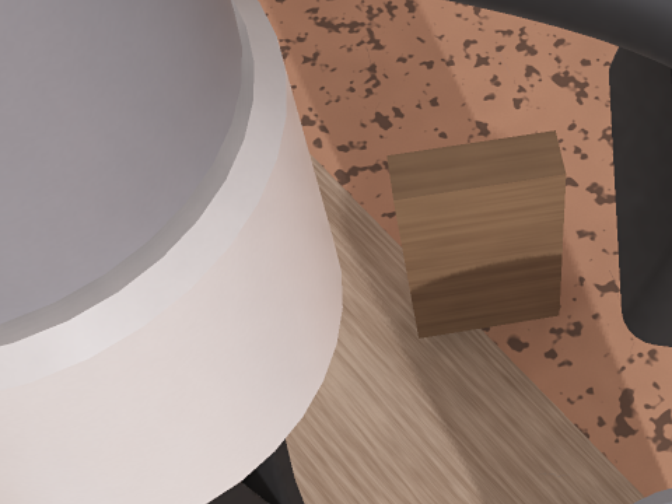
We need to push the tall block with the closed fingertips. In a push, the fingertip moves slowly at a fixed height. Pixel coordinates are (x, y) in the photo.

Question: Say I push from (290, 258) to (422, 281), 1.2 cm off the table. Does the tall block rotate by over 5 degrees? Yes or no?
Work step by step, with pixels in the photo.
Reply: In the photo, it goes mostly right.
The center of mass is at (481, 243). Projected to the push's height, it's at (484, 291).
The push's line passes through the center of mass.
Pushing right, through the center of mass, slides it with almost no turn.
Answer: No
